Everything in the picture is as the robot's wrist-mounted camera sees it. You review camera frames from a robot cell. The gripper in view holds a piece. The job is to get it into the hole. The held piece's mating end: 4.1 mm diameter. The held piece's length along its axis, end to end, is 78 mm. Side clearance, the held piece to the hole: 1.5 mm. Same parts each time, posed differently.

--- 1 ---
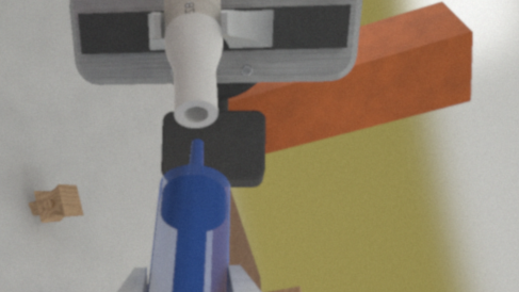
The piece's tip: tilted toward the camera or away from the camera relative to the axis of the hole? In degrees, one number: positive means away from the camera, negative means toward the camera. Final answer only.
9
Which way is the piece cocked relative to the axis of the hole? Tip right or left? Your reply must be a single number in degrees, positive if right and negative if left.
4
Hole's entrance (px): (196, 114)

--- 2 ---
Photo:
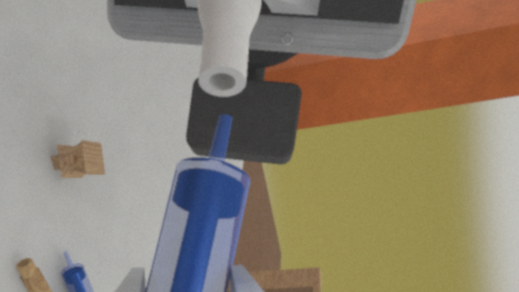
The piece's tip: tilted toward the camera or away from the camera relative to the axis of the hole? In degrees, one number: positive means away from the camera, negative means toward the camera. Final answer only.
-4
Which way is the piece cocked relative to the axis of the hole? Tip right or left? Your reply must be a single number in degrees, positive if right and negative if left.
7
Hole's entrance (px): (222, 82)

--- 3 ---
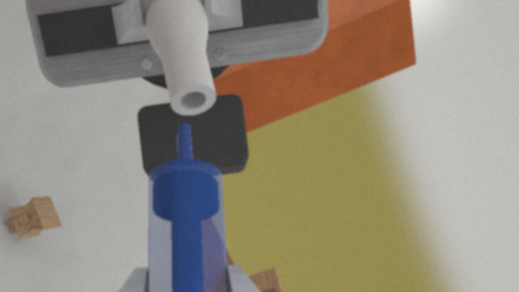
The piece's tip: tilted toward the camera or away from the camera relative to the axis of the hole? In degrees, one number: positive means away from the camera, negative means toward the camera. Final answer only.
2
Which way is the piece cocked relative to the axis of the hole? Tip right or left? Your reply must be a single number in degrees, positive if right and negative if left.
9
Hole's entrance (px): (193, 100)

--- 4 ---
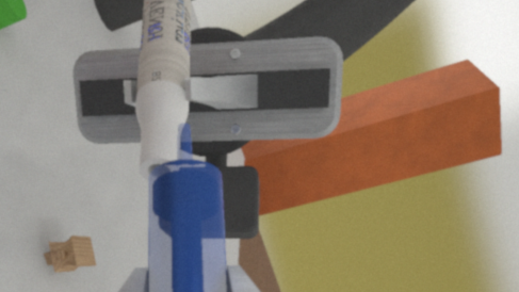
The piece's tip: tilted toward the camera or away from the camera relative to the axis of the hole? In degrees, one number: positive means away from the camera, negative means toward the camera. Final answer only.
-6
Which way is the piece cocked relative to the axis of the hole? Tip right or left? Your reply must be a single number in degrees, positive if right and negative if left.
-2
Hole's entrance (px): (159, 170)

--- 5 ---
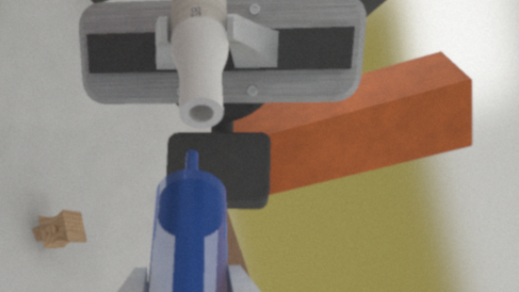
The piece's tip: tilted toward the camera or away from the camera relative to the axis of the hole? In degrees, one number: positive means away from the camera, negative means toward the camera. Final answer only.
10
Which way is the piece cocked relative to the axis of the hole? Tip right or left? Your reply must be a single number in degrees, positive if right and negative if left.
2
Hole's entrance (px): (201, 113)

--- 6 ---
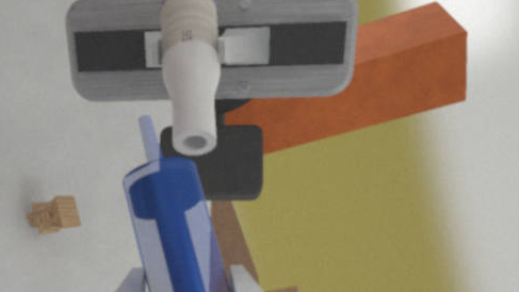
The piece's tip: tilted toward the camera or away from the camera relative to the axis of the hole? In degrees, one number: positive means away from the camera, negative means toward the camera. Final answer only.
-8
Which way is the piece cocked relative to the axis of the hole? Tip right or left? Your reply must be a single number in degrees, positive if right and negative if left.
-13
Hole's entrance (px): (194, 143)

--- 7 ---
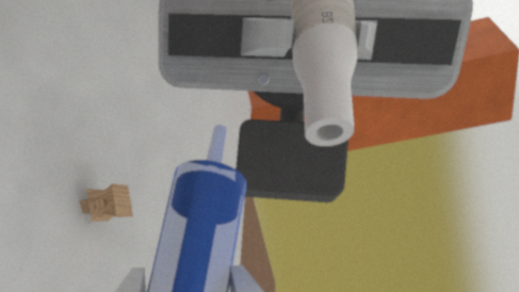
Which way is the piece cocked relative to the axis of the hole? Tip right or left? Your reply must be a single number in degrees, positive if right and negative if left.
8
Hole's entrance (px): (329, 132)

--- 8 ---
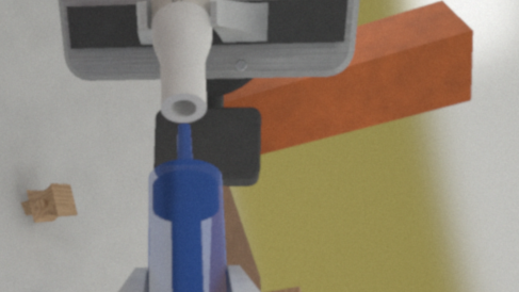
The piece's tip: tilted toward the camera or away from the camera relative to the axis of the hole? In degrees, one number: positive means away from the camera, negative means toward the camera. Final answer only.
0
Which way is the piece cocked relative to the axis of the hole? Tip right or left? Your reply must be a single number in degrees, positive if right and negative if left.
0
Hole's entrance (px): (183, 108)
